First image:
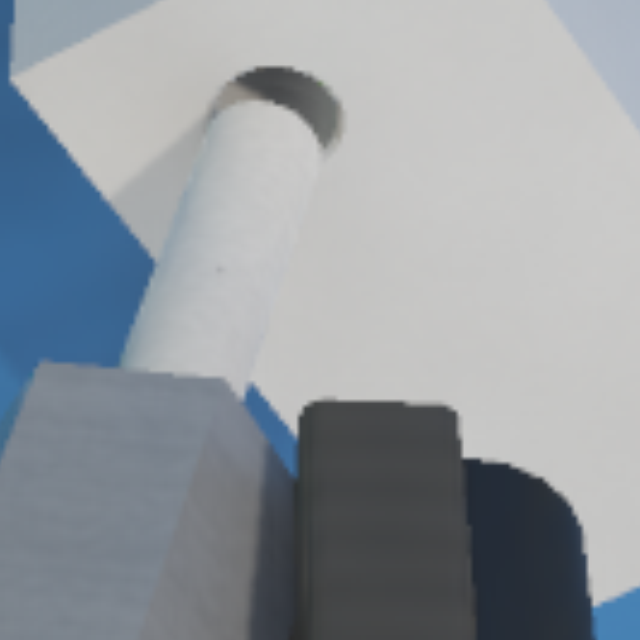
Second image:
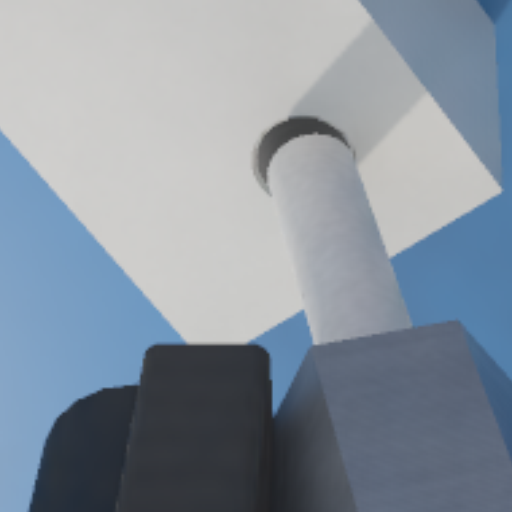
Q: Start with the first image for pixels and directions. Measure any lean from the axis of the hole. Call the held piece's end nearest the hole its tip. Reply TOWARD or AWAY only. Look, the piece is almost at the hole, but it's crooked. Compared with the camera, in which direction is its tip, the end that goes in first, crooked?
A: AWAY

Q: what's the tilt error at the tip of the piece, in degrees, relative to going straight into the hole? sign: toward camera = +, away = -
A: -3°

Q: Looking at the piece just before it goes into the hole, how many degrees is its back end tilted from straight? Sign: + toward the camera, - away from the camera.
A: +3°

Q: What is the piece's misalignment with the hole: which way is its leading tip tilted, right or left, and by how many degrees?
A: Right, 11 degrees

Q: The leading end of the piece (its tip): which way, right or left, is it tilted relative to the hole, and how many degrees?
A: Right, 11°
